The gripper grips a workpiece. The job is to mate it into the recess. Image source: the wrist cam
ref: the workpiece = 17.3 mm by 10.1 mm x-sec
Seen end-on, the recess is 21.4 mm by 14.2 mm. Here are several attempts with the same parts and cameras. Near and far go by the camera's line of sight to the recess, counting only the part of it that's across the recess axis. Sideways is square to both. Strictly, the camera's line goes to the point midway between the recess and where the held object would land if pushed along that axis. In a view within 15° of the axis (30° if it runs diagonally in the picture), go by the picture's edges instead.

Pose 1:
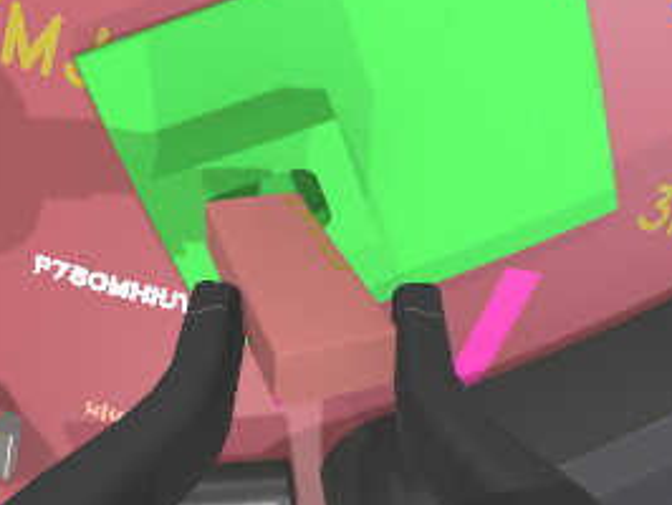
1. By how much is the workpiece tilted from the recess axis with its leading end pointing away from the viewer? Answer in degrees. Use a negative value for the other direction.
0

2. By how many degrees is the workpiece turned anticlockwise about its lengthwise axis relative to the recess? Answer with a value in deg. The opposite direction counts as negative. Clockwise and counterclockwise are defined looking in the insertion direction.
-22

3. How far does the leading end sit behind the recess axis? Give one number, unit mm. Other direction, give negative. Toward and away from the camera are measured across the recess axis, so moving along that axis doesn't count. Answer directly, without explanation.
-1

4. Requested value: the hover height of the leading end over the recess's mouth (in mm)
3 mm

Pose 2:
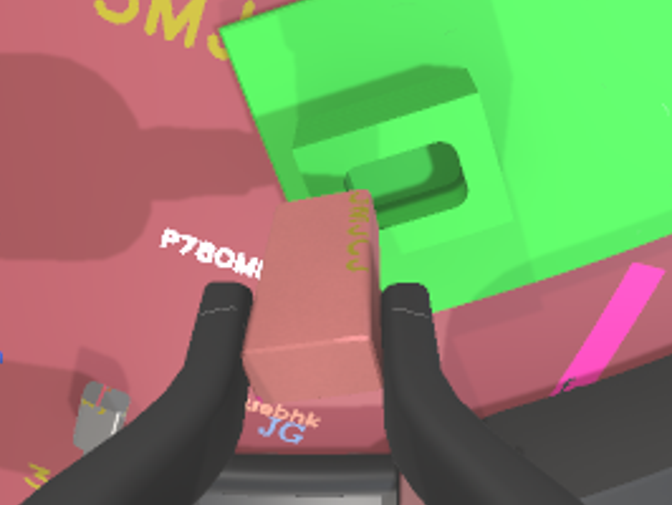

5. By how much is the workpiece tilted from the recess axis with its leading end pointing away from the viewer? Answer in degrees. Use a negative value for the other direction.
0

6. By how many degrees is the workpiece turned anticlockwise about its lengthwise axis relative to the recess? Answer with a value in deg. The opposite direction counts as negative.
-6

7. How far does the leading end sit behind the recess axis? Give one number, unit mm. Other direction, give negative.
4

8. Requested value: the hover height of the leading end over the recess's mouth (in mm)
4 mm

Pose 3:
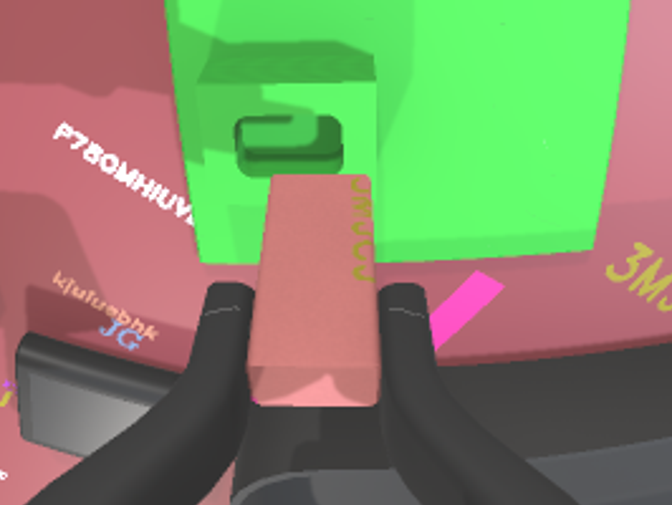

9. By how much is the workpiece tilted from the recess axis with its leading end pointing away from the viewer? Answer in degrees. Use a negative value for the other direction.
-6

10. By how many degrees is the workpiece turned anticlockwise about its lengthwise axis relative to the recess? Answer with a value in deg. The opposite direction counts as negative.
-1

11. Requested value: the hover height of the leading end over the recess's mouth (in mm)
17 mm

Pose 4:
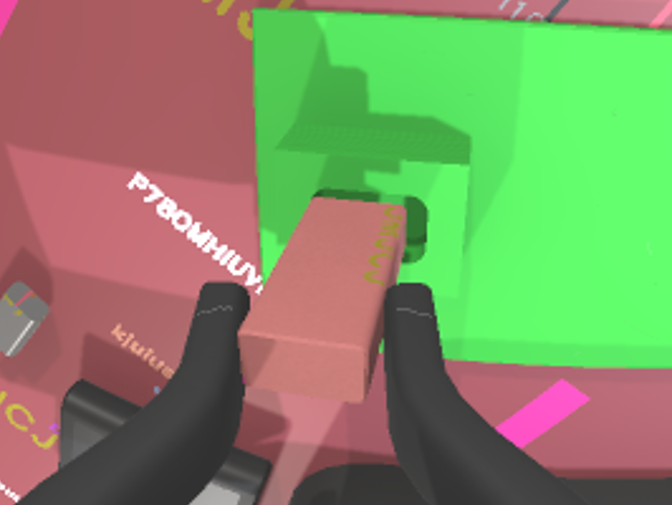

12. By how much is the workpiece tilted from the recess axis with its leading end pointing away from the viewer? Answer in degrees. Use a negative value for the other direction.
0

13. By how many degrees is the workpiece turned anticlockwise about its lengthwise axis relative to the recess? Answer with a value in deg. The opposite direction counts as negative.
0

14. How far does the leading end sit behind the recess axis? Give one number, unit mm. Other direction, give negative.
0

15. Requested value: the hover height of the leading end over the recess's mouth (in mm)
1 mm

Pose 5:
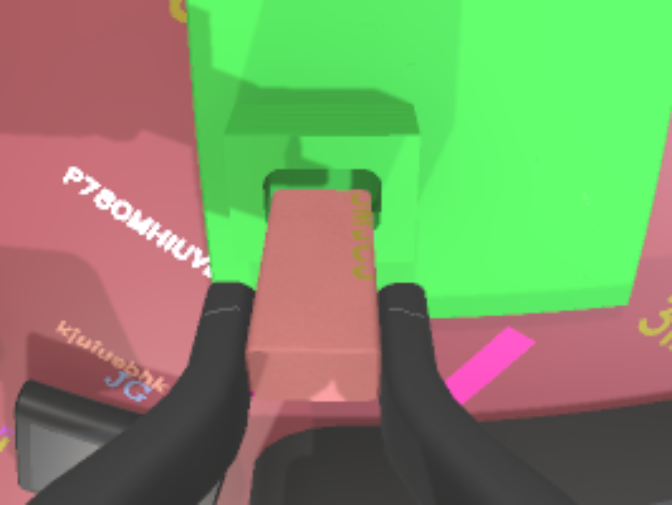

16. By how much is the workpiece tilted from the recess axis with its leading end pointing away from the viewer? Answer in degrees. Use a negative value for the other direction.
0

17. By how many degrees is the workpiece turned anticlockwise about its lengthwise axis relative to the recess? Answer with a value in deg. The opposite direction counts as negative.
0

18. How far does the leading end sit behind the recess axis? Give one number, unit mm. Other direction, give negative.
0

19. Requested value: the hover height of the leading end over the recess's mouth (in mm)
3 mm

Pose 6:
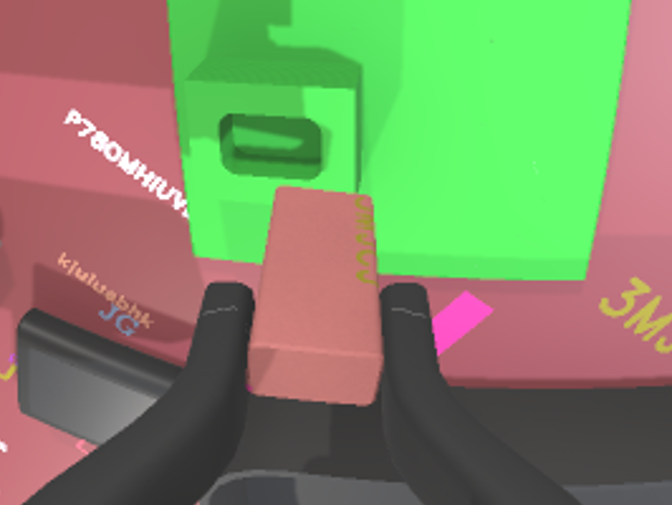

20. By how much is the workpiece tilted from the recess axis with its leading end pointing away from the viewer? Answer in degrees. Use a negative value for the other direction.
3

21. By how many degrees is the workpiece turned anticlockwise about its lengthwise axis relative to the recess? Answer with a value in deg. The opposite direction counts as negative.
-7

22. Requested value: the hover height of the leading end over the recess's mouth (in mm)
19 mm

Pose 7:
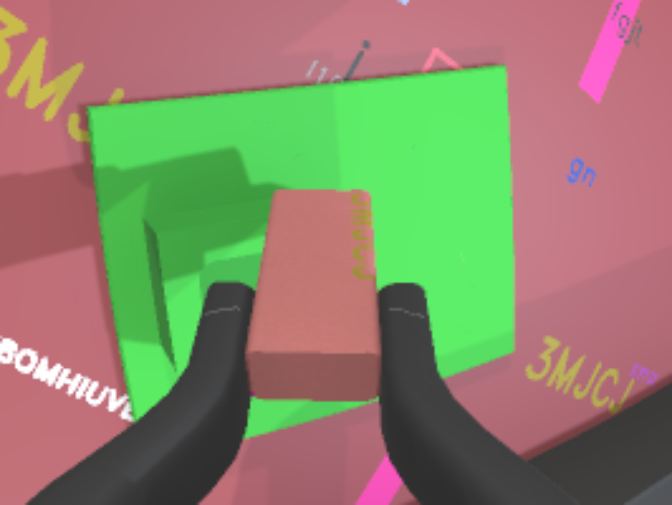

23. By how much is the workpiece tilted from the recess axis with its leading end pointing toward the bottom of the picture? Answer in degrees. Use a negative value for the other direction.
-20

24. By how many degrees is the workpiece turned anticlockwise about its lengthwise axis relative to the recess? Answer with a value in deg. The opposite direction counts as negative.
0

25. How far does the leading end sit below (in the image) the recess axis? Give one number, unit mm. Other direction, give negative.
-15

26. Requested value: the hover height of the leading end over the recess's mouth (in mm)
7 mm

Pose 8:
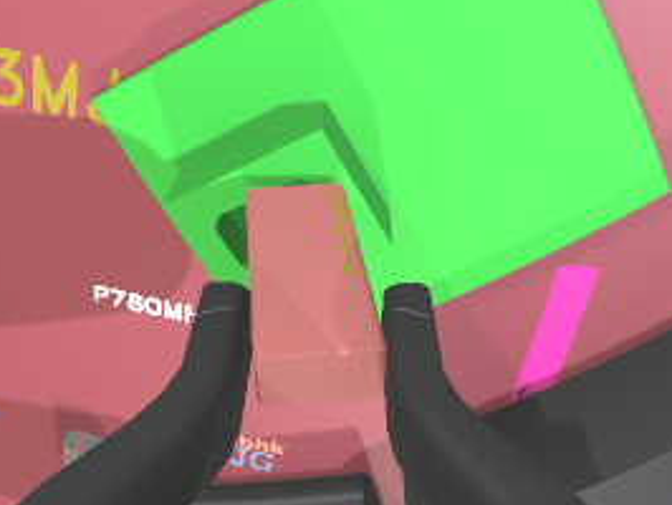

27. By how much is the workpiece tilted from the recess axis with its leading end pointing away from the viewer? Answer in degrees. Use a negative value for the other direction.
-3

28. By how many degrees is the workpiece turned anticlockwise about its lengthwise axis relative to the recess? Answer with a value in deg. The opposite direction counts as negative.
-29

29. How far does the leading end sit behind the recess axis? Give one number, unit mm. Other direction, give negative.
-7

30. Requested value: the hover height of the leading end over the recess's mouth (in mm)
4 mm
